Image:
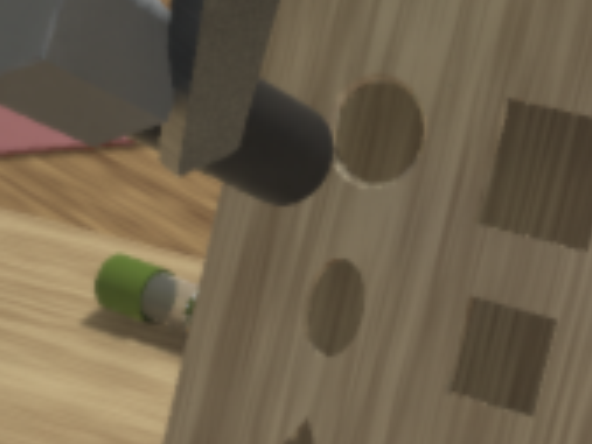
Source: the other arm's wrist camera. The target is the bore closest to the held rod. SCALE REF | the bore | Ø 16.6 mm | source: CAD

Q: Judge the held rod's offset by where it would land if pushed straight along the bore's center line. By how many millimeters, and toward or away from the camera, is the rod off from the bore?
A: 2.4 mm away from the camera.

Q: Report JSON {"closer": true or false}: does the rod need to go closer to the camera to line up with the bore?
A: {"closer": true}

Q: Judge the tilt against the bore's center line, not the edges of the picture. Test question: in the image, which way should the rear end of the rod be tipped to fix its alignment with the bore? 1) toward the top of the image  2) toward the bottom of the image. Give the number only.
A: 2

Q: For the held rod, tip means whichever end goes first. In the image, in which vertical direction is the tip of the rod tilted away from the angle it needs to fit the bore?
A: Down

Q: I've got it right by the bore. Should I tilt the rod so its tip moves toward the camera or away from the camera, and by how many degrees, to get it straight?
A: Tip toward the camera, 2°

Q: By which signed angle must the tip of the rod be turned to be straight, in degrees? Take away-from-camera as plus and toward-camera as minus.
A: -2°

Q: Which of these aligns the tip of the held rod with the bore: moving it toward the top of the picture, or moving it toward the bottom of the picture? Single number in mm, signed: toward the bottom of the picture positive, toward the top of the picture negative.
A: -6.9

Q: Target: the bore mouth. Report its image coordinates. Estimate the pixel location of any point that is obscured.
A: (374, 131)

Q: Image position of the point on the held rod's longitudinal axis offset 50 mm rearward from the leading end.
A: (113, 62)

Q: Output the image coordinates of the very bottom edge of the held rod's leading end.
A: (280, 195)

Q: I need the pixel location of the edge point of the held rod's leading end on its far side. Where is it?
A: (258, 148)

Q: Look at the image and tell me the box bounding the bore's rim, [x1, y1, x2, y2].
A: [330, 80, 420, 182]

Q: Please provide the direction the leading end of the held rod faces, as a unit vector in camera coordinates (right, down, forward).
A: [0.32, 0.12, 0.94]

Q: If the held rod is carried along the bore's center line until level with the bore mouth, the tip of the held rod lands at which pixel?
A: (352, 170)

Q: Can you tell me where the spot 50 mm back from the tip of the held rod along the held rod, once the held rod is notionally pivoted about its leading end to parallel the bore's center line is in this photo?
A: (86, 112)
